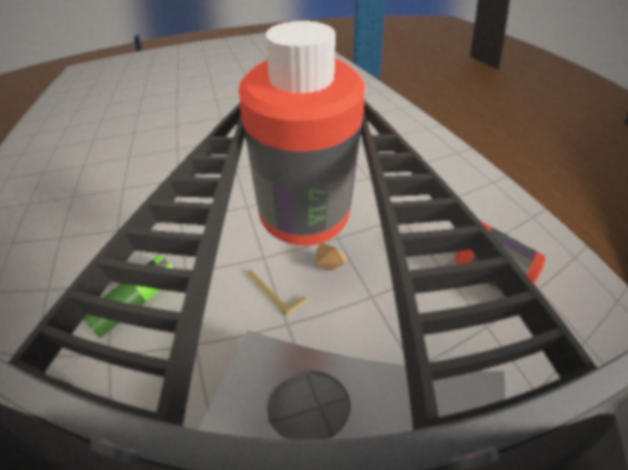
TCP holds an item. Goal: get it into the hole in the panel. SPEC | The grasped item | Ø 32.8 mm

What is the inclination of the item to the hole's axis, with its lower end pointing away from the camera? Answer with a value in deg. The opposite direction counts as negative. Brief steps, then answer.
Lower end at (304, 210)
50 mm back along its center line: (301, 89)
If it were straight, that would be at (303, 78)
The difference has a component of 9.4 px nearer to the camera
At about 1.38 px/mm, that's 9.4 / 1.38 = 6.8 mm
Its back end leans asin(6.8 / 50) = 8° that way, so its lower end points further from the camera
Answer: +8

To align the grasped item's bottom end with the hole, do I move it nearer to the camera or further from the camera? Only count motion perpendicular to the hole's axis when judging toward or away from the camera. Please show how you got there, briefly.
Lower end at (304, 210), hole at (308, 406)
Gap along the axis ≈ 65.9 mm
Pushed straight in, it lands at (304, 303)
Its miss has a component of 103.2 px further from the camera
Scale that way ≈ 1.92 px/mm
Offset = 103.2 / 1.92 = 53.8 mm
Answer: nearer
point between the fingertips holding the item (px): (302, 105)
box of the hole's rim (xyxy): [265, 370, 350, 443]
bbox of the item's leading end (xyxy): [264, 181, 344, 243]
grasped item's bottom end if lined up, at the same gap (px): (312, 353)
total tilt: 8°
